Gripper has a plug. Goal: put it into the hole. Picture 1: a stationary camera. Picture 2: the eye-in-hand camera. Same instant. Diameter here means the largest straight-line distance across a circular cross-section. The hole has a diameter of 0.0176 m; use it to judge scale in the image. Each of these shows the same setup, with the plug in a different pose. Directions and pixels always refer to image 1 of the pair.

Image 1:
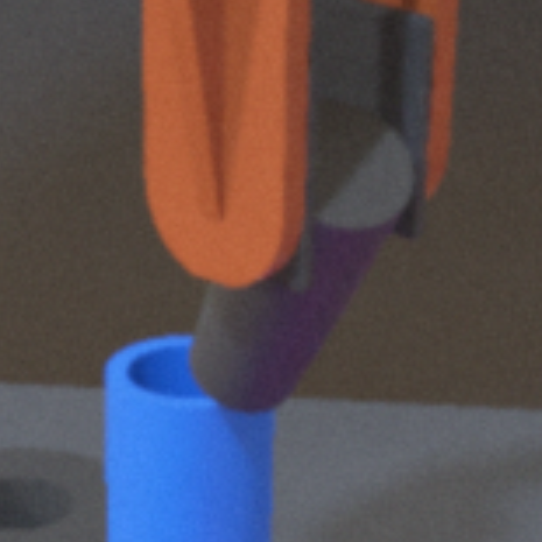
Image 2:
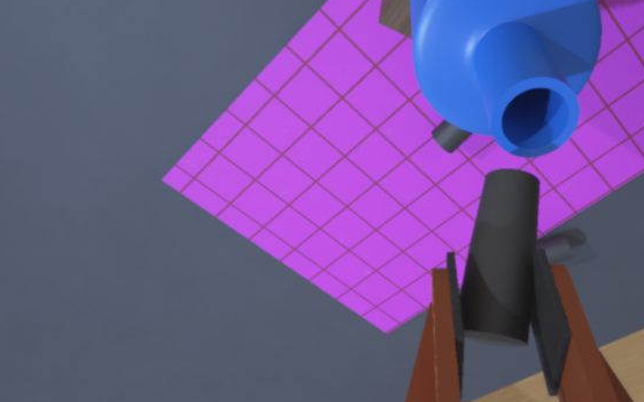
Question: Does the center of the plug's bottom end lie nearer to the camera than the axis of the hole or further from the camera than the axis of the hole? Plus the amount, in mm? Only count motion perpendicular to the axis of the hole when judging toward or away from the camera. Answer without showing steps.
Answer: nearer, 13.8 mm
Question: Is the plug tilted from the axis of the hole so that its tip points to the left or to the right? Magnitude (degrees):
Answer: left, 15°
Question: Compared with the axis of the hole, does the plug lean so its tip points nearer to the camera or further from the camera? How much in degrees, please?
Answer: further, 31°
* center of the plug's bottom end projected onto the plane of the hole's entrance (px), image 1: [242, 415]

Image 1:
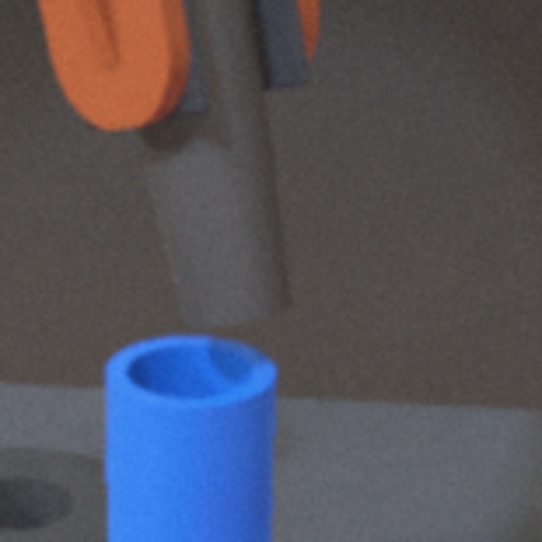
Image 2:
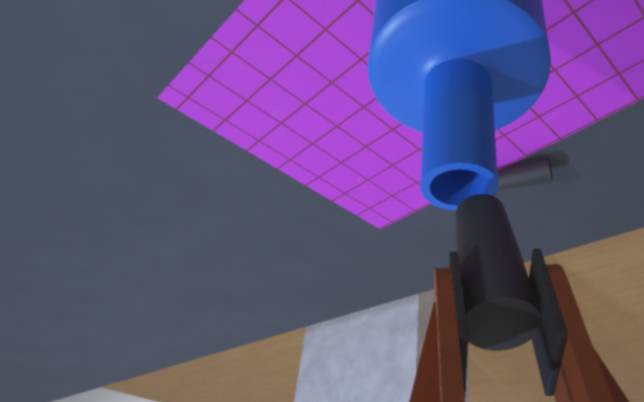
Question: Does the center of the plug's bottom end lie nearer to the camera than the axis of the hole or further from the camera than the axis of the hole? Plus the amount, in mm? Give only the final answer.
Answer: further, 2.5 mm
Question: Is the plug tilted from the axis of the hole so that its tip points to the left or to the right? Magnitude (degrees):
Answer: right, 11°
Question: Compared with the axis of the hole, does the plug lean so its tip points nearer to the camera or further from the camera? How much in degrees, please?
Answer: nearer, 15°
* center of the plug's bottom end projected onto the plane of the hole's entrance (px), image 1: [237, 363]

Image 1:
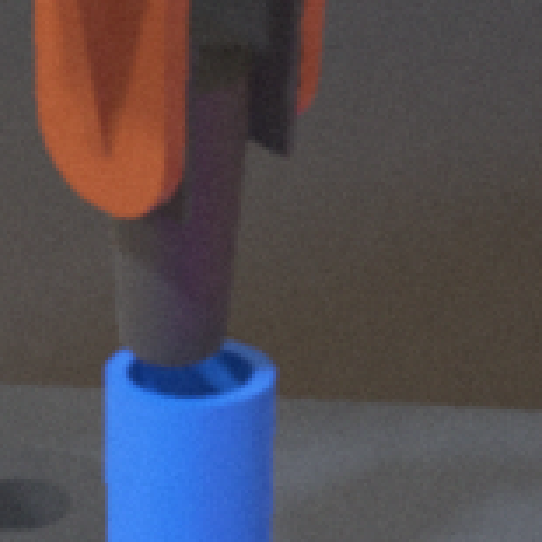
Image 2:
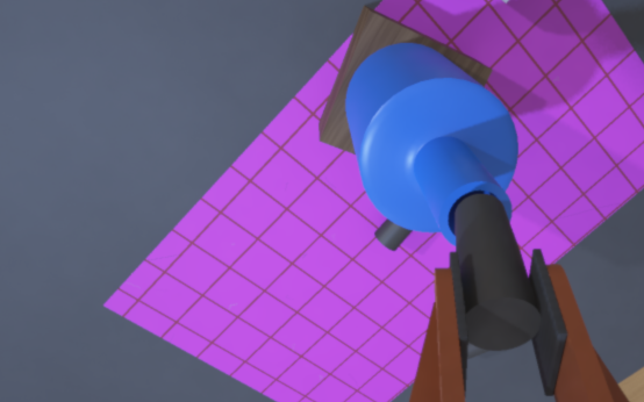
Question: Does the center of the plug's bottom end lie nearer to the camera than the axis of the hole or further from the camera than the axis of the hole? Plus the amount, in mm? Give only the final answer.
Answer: further, 2.0 mm
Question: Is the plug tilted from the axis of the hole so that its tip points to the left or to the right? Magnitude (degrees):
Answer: left, 1°
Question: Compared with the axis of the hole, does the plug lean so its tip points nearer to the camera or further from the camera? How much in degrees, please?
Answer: further, 14°
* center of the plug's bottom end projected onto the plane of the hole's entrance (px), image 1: [172, 365]
